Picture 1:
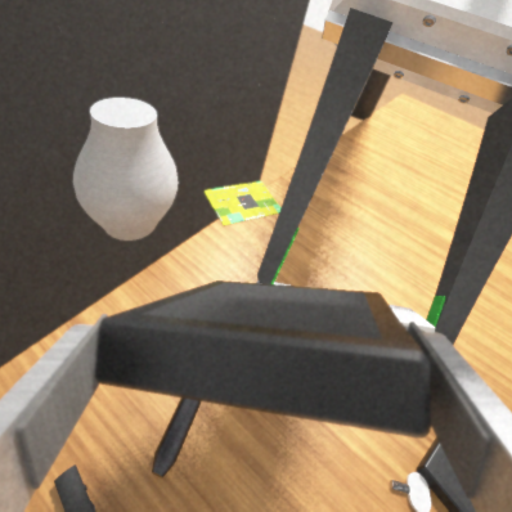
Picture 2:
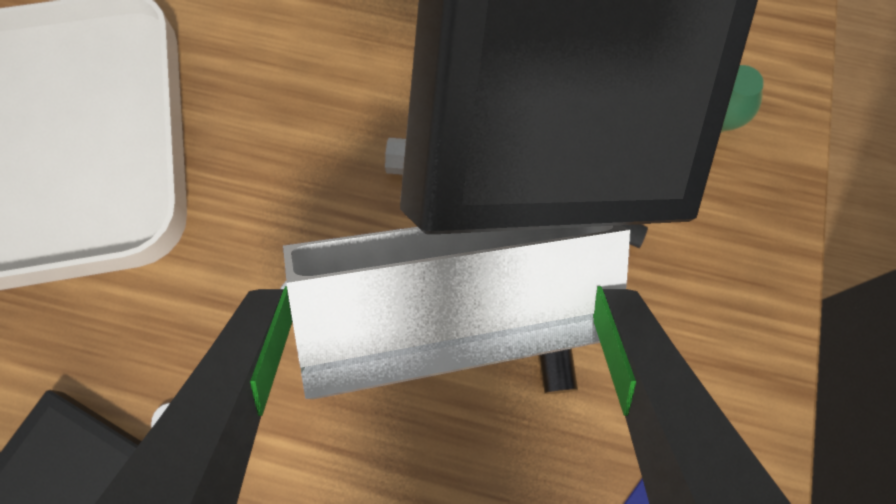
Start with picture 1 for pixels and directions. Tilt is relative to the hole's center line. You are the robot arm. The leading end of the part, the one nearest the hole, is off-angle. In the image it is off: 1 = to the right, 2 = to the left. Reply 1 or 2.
1
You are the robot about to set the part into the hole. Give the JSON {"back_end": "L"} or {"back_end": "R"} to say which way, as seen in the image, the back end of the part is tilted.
{"back_end": "L"}
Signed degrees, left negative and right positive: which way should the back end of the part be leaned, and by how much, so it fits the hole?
+7°
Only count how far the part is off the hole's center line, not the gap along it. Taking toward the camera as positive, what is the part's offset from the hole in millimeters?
14.3 mm
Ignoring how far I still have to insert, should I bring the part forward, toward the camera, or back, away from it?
I should bring it back.
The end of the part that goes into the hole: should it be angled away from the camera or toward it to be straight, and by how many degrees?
Toward the camera, 6°
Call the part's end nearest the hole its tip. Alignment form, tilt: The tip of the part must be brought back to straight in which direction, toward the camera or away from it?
The tip must be brought back 6° toward the camera.
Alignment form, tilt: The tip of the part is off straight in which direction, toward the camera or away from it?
The tip is off straight by 6° away from the camera.
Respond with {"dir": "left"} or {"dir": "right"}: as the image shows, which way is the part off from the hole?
{"dir": "left"}
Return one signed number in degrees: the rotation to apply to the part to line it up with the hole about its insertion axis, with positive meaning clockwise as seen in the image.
8
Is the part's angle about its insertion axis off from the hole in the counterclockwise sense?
Yes.
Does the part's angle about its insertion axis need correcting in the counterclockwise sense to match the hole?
No.
